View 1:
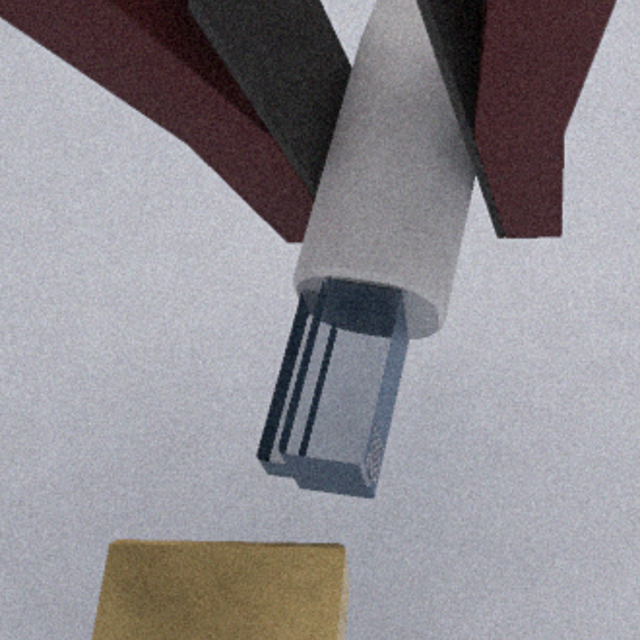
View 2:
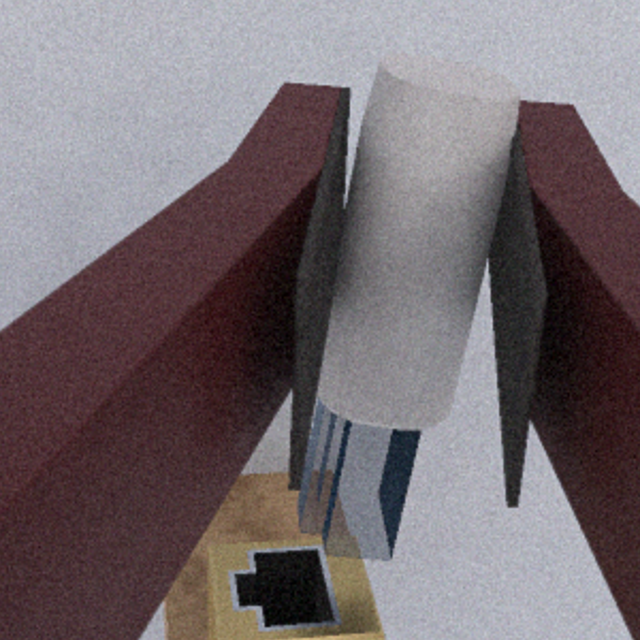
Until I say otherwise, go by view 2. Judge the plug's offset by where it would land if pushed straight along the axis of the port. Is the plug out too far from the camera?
Yes
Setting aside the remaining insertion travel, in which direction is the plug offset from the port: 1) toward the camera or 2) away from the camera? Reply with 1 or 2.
2
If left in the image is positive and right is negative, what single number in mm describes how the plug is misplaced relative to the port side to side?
-5.7 mm
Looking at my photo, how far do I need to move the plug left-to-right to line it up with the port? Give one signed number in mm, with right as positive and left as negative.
-5.7 mm
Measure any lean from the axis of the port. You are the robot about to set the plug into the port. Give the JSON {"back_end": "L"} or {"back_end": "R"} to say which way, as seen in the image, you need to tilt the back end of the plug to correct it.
{"back_end": "L"}
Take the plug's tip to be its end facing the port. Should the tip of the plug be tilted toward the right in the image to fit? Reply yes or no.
yes
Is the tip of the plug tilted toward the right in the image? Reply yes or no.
no
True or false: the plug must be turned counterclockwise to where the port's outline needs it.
True
